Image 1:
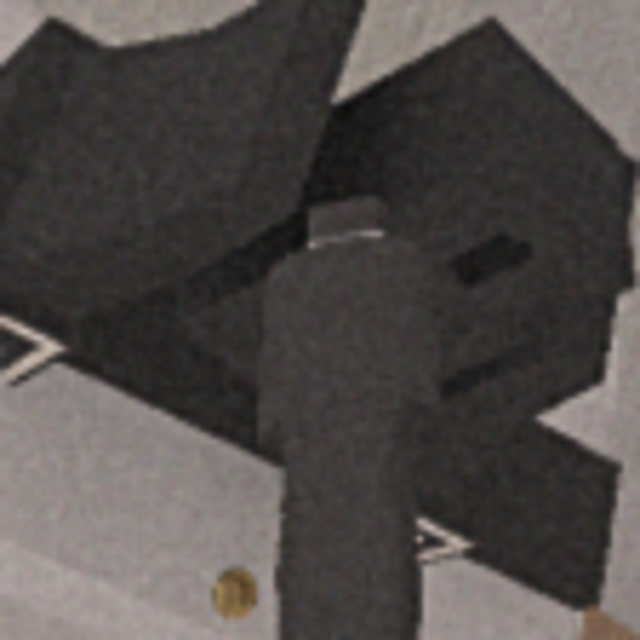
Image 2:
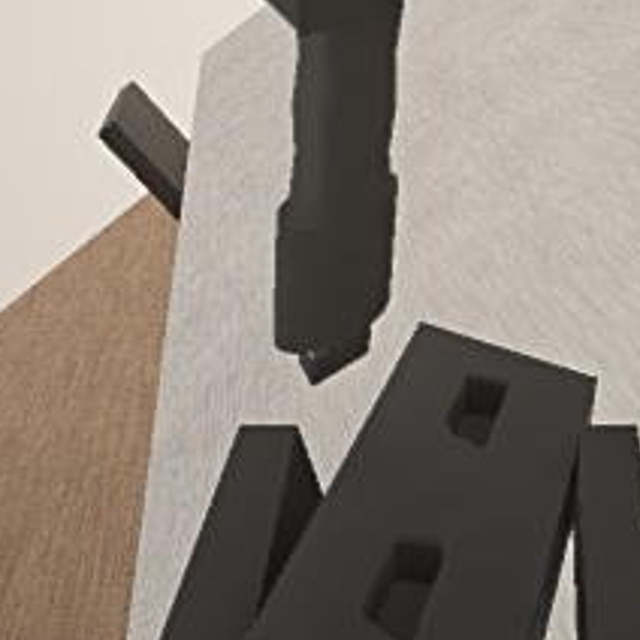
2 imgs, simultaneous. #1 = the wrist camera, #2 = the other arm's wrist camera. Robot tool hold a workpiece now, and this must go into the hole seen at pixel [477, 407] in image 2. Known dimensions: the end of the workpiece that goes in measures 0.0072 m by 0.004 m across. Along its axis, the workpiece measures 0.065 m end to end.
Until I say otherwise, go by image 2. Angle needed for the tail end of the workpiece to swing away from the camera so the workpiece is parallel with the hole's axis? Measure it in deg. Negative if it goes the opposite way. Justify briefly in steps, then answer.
Leading end at (331, 358)
30 mm back along its center line: (345, 98)
If it were straight, that would be at (334, 109)
The difference has a component of 11.9 px further from the camera
At about 5.98 px/mm, that's 11.9 / 5.98 = 2.0 mm
Its tail end leans asin(2.0 / 30) = 4° that way, so its leading end points nearer to the camera
So: -4

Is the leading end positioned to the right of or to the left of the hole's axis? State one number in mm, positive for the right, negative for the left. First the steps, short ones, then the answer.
Leading end at (331, 358), hole at (477, 407)
Gap along the axis ≈ 3.5 mm
Pushed straight in, it lands at (331, 384)
Its miss has a component of 147.3 px to the left
Scale that way ≈ 9.59 px/mm
Offset = 147.3 / 9.59 = 15.4 mm
So: -15.4

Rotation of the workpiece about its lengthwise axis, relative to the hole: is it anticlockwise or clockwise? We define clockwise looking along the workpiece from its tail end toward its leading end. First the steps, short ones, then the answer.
Across its leading end, its midline runs from (301, 376) to (360, 341)
Matched to the hole, that would run from (313, 384) to (348, 334)
So it's rolled about 27° clockwise
So: Clockwise

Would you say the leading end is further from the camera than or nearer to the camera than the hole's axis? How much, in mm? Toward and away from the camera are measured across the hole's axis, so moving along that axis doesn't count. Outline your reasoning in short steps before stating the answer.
Image 2: leading end at (331, 358), hole at (477, 407)
Image 1: leading end at (349, 217), hole at (489, 262)
Let g be the gap along the axis, d the offset away from image 2's camera, and s the offset to the right in image 2
s ≈ -15.4 mm
In image 2 it looks 3.3 mm out along the axis: 0.64 g + 0.76 d + 0.09 s = 3.3
In image 1 it looks -3.9 mm out along the axis: 0.79 g - 0.51 d + 0.32 s = -3.9
Solving: g = 3.4 mm, d = 3.3 mm
So: Further, 3.3 mm
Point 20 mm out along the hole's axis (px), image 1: (495, 484)
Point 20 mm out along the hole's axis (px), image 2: (490, 251)
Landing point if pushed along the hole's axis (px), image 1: (351, 182)
